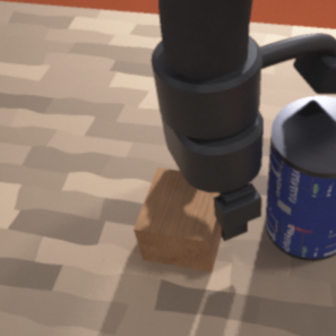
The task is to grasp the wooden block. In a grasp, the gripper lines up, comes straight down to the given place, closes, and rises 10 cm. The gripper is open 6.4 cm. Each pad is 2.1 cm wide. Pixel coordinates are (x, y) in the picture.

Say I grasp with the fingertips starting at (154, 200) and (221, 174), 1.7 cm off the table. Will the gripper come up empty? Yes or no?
Yes
